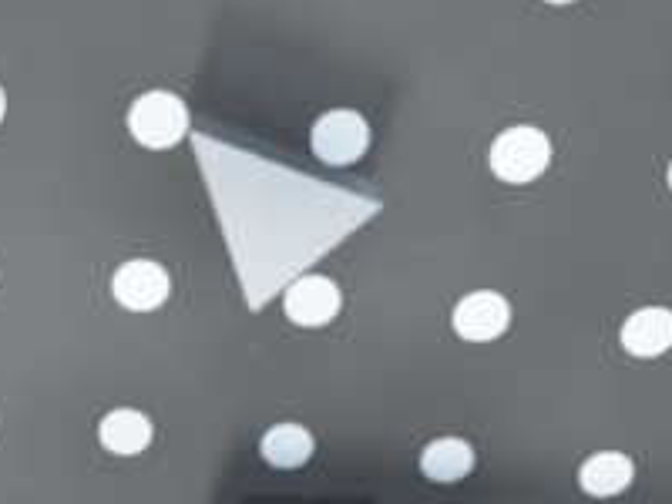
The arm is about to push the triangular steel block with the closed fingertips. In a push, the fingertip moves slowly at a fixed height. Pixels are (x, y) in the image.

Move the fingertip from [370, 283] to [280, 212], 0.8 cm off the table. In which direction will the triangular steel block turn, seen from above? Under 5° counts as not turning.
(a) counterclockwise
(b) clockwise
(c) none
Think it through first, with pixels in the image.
In the image, it goes mostly left.
The center of mass is at [271, 205].
The push's line passes through the center of mass.
Pushing left, through the center of mass, slides it with almost no turn.
Answer: c
